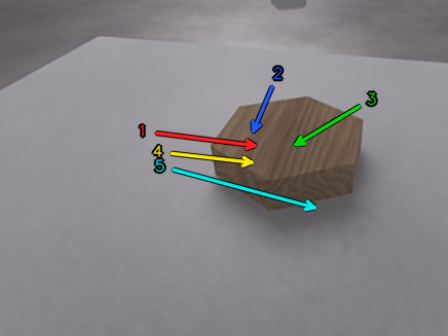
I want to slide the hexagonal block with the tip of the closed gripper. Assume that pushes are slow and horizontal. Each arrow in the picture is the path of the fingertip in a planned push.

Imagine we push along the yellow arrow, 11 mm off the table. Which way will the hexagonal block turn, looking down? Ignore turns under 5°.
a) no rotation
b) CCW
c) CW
b
